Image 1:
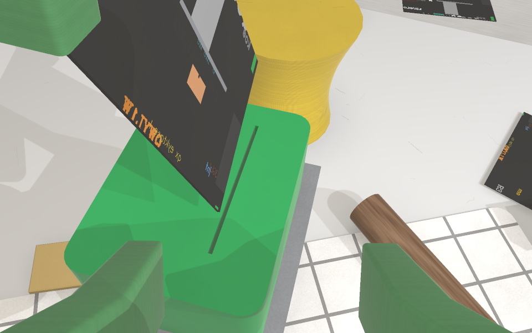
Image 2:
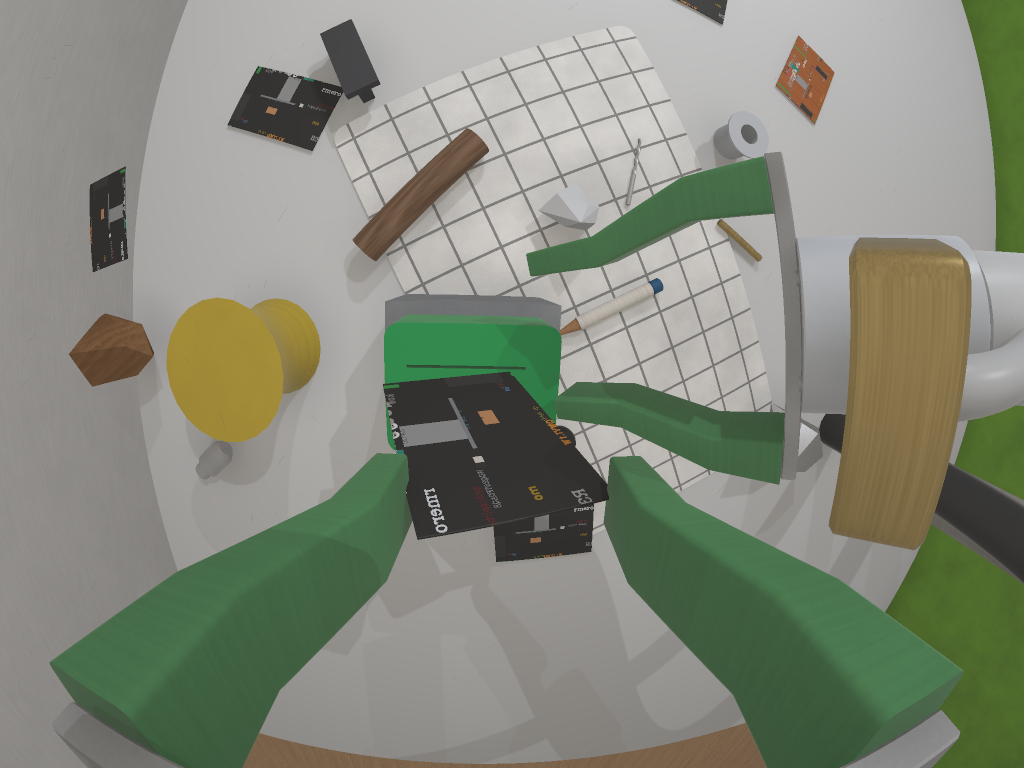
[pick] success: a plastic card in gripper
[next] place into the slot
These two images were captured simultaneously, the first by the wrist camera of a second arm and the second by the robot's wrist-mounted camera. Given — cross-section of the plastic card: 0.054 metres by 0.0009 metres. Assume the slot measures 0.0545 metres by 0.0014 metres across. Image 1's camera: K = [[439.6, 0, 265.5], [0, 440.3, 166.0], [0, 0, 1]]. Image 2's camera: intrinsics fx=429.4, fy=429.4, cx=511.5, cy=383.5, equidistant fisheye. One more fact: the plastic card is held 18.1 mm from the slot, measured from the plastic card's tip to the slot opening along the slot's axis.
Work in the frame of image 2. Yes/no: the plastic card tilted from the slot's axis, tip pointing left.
yes
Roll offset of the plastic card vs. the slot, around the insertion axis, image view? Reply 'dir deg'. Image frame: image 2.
ccw 2
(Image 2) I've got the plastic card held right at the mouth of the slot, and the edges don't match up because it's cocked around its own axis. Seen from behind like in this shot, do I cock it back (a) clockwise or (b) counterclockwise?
a
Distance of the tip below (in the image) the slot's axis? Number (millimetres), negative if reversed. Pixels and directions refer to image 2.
0
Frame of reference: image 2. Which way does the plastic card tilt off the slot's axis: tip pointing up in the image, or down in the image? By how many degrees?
up, 11°
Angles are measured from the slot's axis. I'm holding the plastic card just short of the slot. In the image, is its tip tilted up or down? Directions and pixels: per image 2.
Up
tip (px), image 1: x=239, y=131
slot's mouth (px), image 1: x=235, y=182
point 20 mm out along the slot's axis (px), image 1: x=234, y=145
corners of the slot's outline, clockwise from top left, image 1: x=254, y=127, x=258, y=127, x=213, y=251, x=208, y=250
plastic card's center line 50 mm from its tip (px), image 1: x=179, y=21
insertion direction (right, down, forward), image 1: [-0.03, 0.60, 0.80]
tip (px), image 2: x=448, y=378
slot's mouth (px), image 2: x=466, y=367
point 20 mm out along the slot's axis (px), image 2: x=465, y=377
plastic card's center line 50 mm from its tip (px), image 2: x=483, y=443
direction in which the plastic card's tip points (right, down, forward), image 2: [-0.34, -0.42, 0.84]
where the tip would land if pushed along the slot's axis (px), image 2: x=450, y=368
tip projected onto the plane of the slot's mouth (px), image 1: x=239, y=166
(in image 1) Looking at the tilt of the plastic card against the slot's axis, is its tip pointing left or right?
right
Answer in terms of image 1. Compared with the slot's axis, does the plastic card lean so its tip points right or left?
right
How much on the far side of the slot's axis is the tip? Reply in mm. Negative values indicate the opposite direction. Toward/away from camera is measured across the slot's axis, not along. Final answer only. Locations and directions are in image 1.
7
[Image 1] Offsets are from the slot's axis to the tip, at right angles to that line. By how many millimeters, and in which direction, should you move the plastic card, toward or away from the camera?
7 mm toward the camera
